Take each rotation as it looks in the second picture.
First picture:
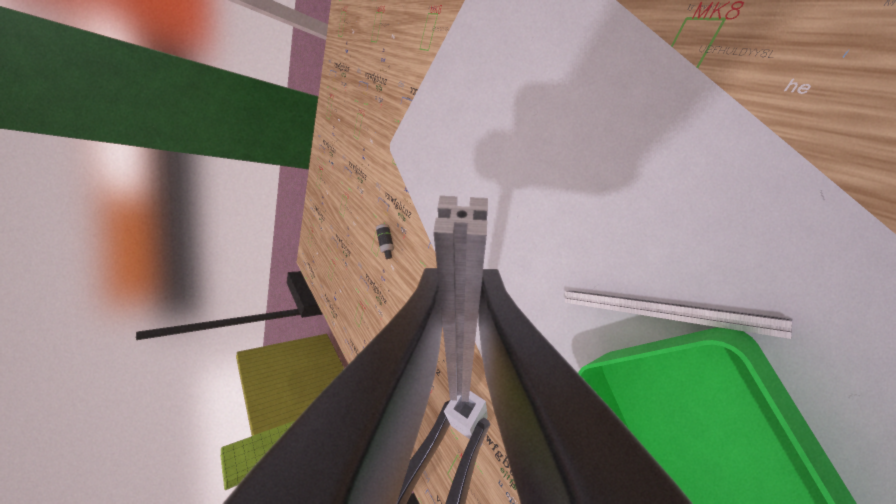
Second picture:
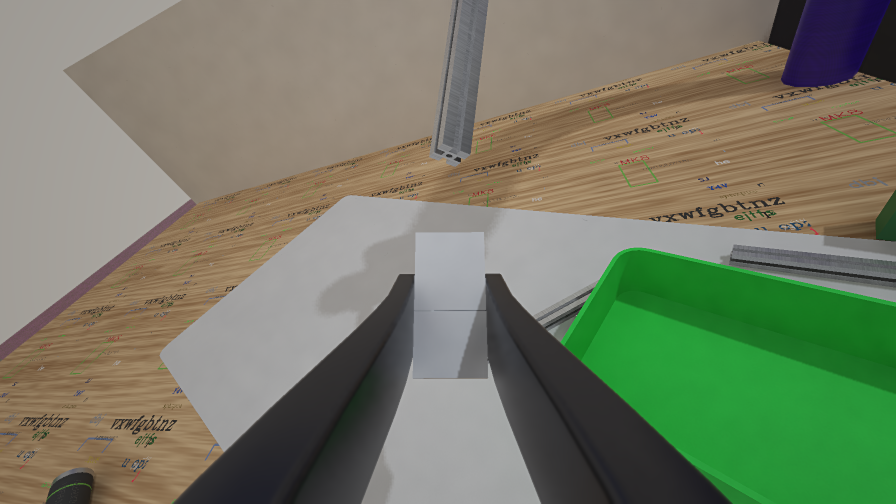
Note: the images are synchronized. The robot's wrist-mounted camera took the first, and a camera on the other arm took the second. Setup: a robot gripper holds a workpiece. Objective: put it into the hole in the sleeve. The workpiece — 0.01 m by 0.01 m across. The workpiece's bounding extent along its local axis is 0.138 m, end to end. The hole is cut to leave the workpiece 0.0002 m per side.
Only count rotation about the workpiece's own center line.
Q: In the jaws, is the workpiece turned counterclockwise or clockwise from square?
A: counterclockwise

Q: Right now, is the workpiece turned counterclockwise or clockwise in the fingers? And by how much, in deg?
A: counterclockwise, 4.0 degrees
